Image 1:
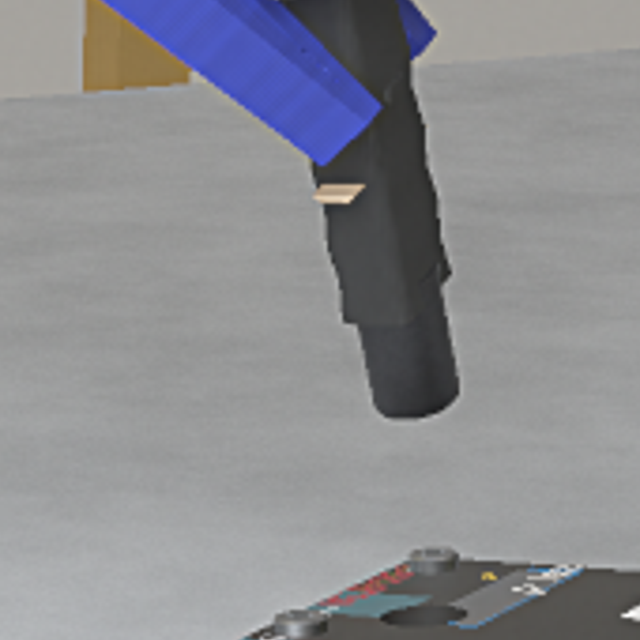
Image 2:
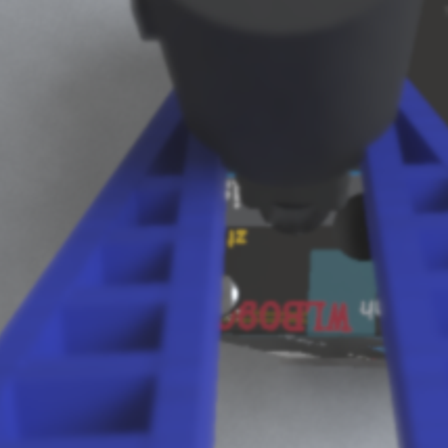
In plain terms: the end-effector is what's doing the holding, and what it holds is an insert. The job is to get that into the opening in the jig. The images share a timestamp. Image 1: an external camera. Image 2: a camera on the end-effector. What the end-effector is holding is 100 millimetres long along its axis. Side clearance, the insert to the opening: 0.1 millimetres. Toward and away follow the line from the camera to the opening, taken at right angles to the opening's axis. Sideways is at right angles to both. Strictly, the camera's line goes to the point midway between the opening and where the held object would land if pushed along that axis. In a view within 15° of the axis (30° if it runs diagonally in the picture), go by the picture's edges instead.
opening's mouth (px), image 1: (424, 615)
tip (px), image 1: (417, 398)
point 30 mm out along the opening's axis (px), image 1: (413, 361)
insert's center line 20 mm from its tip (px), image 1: (387, 244)
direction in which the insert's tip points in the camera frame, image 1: [0.28, 0.79, 0.54]
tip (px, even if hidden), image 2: (294, 198)
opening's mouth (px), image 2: (365, 226)
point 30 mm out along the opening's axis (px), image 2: (291, 187)
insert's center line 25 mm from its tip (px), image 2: (292, 151)
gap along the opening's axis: 25 mm
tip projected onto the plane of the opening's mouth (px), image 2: (357, 229)
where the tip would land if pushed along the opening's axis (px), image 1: (426, 613)

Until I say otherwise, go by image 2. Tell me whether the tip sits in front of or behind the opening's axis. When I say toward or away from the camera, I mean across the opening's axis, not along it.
behind

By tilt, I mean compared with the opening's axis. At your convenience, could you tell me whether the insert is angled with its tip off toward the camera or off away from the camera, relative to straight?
Away

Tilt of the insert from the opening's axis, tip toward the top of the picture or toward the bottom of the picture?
down

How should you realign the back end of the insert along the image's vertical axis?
Tilt it down
